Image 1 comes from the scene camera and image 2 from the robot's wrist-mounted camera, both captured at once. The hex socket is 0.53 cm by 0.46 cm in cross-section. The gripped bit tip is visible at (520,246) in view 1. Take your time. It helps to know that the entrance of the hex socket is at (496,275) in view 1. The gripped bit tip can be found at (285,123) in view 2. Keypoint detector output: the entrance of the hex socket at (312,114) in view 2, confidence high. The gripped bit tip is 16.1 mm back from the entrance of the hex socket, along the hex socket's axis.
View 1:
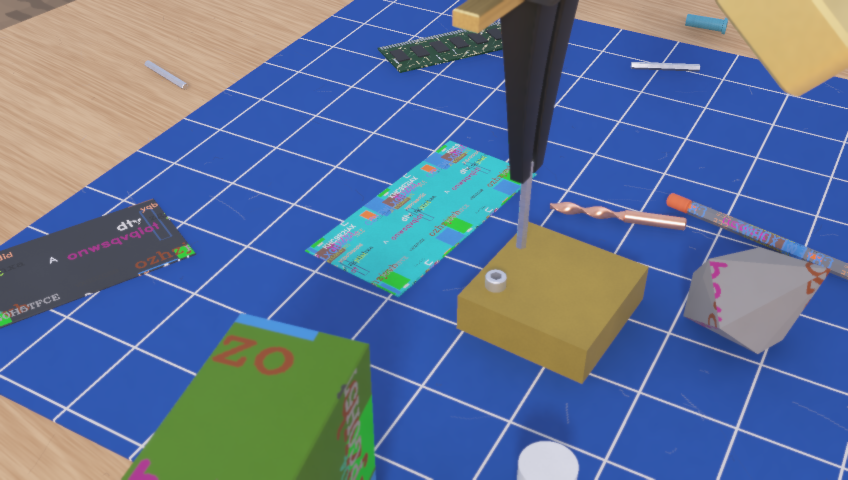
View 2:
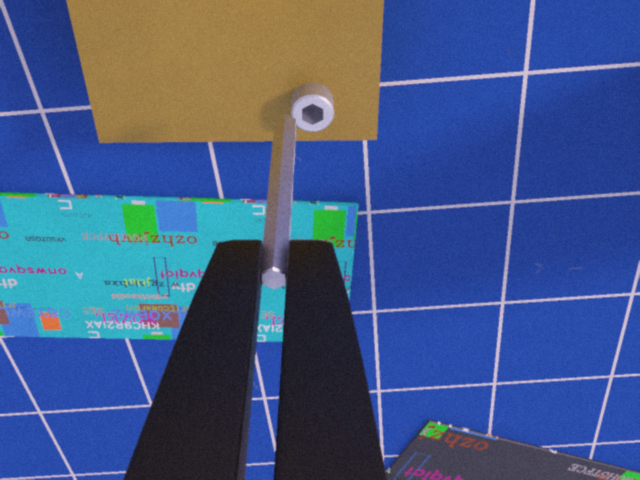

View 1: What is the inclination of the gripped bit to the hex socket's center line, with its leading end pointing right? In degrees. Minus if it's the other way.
0
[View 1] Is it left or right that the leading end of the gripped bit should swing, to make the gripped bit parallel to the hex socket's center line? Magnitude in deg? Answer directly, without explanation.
0°
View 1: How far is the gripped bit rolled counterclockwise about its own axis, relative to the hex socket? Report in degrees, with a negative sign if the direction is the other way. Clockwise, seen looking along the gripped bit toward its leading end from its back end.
0
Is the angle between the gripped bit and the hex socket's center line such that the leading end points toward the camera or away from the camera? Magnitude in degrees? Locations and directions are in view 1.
Toward, 1°
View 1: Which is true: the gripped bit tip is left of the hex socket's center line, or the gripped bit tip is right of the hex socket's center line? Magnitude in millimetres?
Right, 9 mm
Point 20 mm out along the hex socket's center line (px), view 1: (498,238)
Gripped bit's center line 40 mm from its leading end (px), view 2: (274,269)
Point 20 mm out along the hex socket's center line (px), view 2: (312,170)
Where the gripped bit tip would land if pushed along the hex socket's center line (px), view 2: (287,80)
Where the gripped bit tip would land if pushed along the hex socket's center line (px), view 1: (518,276)
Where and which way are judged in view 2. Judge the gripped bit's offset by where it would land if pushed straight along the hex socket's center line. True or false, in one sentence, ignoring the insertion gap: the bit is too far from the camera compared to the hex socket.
False, it is not too far from the camera.
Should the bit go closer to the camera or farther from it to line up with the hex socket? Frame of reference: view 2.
Farther
